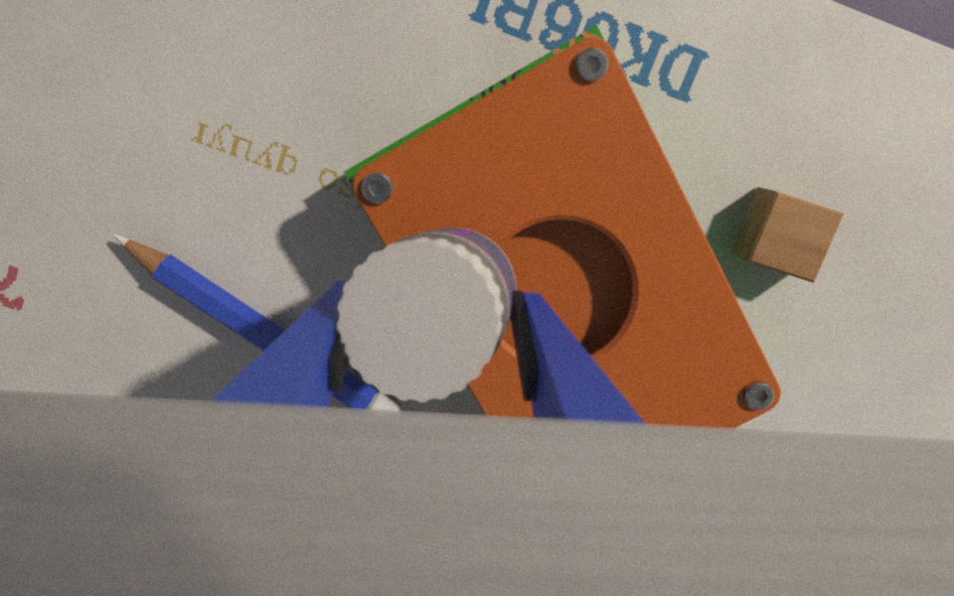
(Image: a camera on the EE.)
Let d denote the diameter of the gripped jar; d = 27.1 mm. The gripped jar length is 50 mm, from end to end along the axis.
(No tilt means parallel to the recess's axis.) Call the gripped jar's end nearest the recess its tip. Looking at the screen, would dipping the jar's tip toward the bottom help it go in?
No
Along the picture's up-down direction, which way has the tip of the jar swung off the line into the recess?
Downward
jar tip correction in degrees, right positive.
-6
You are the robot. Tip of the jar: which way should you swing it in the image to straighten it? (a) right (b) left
b
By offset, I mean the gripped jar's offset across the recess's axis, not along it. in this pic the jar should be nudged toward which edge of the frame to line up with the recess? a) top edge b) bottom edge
b
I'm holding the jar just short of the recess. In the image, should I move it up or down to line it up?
down
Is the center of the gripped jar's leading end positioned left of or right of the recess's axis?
left
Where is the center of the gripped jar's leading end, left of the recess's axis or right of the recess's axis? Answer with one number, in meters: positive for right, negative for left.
-0.023
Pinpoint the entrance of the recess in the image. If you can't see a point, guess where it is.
(559, 293)
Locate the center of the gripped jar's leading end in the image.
(456, 288)
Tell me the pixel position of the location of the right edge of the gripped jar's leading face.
(507, 288)
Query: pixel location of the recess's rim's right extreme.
(633, 294)
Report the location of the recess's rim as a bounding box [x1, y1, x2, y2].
[485, 220, 633, 364]
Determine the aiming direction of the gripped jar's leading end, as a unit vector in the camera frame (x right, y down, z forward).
[0.10, -0.12, 0.99]
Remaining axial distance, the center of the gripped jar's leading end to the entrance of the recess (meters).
Hard to tell when looking along the axis: probably 0.000 to 0.006 m. A side view would help.
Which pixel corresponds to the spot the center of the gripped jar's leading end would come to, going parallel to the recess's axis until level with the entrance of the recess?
(456, 285)
